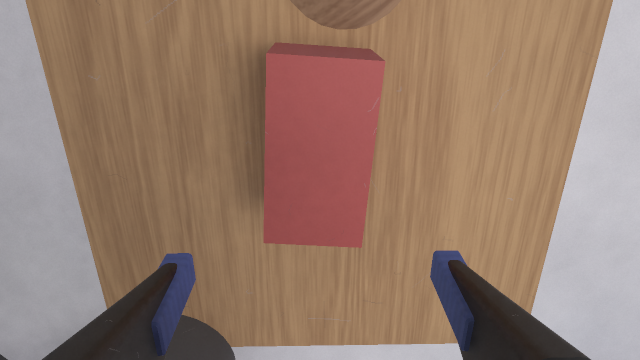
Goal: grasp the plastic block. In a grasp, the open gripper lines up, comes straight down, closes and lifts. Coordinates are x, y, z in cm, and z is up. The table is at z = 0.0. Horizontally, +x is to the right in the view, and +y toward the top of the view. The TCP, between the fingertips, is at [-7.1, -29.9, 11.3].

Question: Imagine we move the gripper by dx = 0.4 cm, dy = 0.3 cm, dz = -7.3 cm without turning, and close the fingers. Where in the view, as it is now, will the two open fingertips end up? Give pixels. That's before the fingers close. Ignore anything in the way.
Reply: [248, 159] and [396, 158]

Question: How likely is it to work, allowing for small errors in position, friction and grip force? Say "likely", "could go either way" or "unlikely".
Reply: likely
